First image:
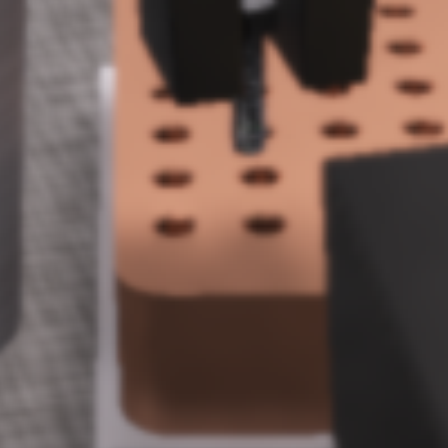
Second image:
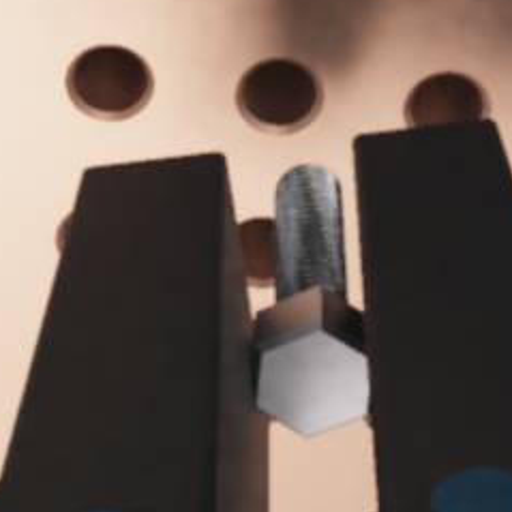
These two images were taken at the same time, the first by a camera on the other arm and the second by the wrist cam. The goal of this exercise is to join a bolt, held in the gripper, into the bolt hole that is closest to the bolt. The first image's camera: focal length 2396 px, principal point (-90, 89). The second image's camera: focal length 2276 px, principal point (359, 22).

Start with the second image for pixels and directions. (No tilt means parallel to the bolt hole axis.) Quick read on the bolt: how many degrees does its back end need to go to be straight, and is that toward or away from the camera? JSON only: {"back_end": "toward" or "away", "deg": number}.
{"back_end": "away", "deg": 2}
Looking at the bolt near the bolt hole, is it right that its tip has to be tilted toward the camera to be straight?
Yes
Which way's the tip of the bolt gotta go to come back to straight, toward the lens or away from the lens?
Toward
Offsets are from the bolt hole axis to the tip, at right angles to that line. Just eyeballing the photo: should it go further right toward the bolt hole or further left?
It should go further left.
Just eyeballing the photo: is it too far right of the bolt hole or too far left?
It's too far right.
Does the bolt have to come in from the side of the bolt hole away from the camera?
Yes
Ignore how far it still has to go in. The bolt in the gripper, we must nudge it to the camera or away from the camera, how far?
To the camera, 1 mm.
